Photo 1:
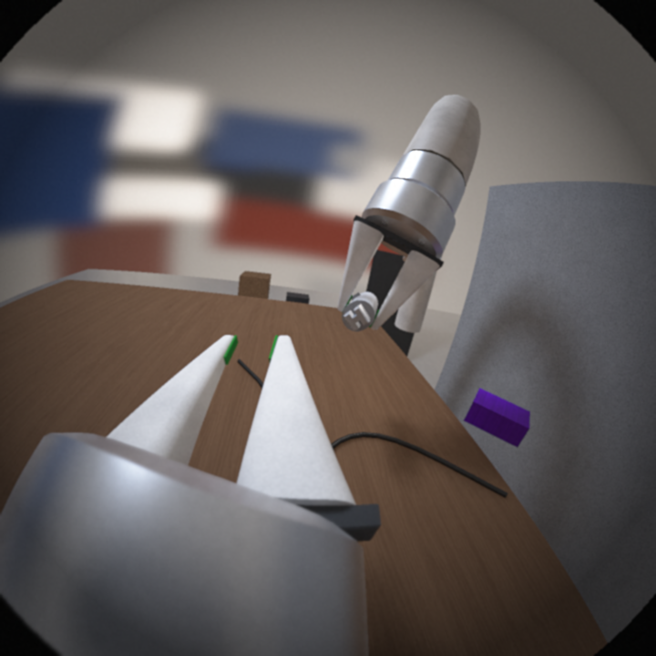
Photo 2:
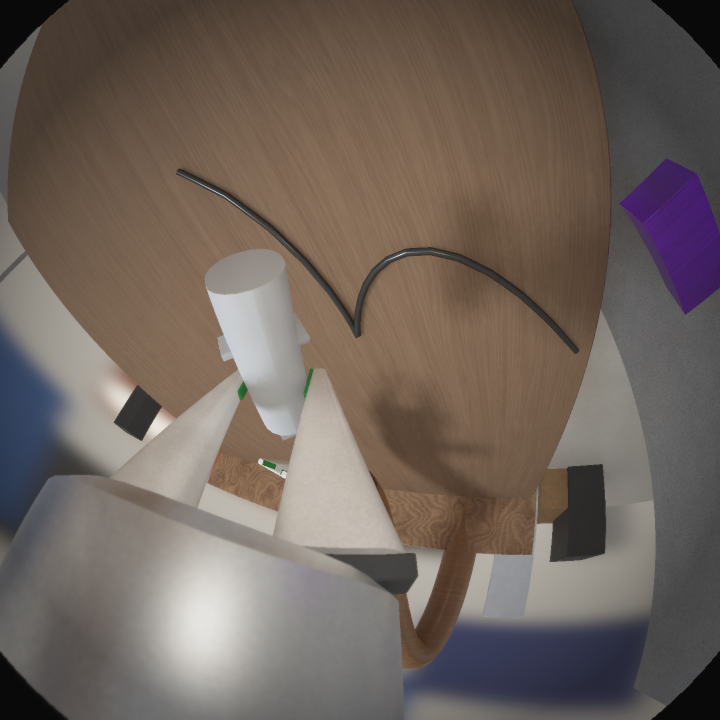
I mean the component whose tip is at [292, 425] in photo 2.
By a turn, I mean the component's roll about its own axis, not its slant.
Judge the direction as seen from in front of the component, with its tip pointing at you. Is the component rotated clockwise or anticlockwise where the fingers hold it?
Clockwise

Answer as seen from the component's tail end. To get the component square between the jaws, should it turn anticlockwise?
No

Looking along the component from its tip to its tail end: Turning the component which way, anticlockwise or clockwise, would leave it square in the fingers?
Anticlockwise

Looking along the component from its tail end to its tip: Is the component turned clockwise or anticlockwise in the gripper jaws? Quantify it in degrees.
28.5° anticlockwise
